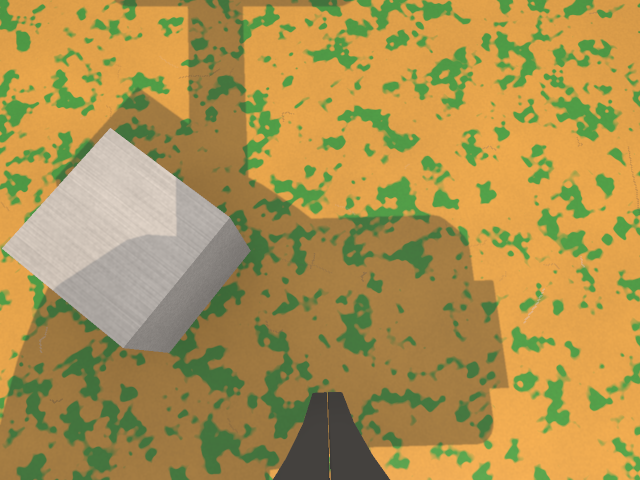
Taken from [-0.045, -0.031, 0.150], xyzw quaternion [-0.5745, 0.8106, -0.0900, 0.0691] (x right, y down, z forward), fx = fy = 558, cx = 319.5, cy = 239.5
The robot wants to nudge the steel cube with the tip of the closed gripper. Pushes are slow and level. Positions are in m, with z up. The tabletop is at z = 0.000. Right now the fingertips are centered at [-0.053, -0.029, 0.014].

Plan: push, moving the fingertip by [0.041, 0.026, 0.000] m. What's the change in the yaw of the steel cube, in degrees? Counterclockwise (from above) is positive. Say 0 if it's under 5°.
0
